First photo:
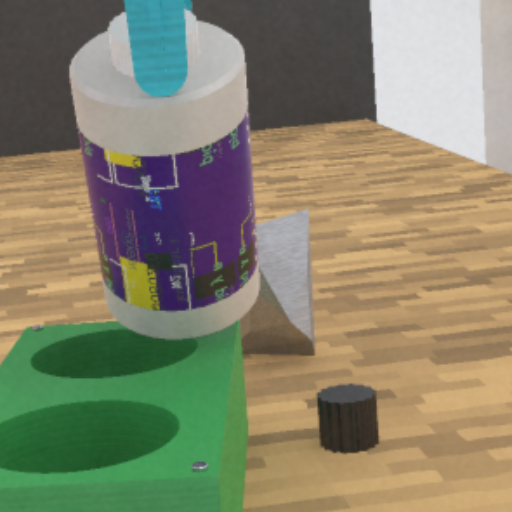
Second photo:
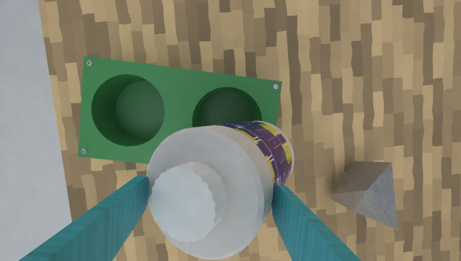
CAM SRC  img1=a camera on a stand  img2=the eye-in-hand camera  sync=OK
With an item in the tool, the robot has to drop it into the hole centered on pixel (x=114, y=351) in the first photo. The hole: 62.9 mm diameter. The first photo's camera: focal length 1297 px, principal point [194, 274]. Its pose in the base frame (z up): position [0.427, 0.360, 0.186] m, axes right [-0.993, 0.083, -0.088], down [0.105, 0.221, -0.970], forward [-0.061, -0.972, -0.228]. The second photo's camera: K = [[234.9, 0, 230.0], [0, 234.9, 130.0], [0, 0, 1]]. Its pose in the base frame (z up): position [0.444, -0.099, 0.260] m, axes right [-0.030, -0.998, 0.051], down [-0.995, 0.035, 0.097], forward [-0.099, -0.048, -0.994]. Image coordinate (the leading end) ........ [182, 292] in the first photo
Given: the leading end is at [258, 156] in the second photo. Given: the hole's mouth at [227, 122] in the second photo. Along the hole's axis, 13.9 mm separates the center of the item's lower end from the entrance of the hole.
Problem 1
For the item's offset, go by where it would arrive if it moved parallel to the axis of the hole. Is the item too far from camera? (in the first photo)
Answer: Yes
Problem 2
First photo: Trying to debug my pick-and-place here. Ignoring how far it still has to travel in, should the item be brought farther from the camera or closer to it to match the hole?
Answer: Closer
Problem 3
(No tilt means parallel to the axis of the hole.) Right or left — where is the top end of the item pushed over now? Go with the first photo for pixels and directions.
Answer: It is pushed over to the left.
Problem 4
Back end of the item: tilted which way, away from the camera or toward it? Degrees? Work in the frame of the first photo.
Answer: Toward the camera, 25°
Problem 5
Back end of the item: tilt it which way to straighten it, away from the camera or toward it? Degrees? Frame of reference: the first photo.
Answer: Away from the camera, 25°
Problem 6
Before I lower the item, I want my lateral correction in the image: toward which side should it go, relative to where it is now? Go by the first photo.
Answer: The left.
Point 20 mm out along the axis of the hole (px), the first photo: [108, 300]
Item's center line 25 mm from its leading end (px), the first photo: [177, 241]
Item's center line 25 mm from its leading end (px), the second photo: [249, 161]
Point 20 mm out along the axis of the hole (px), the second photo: [228, 123]
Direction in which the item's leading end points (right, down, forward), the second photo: [0.37, -0.07, 0.93]
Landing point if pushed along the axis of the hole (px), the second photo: [255, 153]
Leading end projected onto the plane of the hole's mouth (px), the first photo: [186, 326]
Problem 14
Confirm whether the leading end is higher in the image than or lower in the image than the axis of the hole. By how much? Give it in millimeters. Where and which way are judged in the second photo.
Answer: Lower, 28.1 mm
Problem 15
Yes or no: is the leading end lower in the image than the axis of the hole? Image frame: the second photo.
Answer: Yes
